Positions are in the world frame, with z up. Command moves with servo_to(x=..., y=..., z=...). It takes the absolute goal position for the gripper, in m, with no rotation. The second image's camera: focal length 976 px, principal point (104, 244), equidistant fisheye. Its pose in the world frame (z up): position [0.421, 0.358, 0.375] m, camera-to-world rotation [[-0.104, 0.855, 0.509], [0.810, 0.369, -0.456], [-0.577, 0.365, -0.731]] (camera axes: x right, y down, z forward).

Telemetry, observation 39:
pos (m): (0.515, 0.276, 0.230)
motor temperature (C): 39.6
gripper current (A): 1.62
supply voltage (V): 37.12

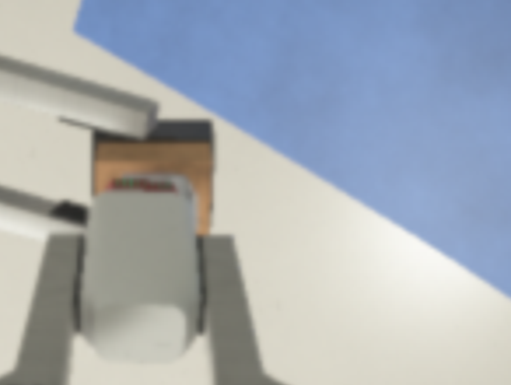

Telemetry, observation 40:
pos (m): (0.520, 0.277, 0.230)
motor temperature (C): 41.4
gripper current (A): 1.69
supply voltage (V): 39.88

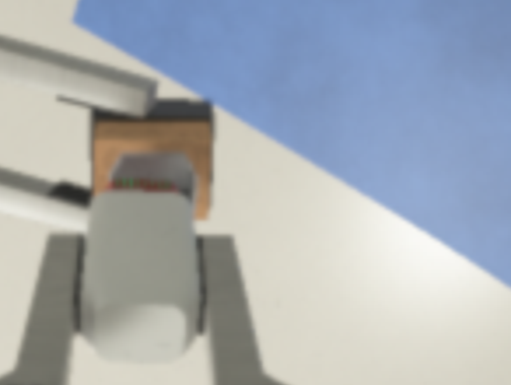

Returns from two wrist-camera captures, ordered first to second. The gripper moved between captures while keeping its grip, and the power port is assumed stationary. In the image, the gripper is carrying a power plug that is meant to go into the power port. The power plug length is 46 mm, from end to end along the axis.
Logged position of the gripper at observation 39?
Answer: (0.515, 0.276, 0.230)
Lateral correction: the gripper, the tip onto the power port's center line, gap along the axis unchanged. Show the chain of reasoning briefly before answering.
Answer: Now at (0.520, 0.277, 0.230)
Move by (-0.002, 0.002, -0.001)
x: 0.520 - 0.002 = 0.518
y: 0.277 + 0.002 = 0.279
z: 0.230 - 0.001 = 0.229
So: servo_to(x=0.518, y=0.279, z=0.229)
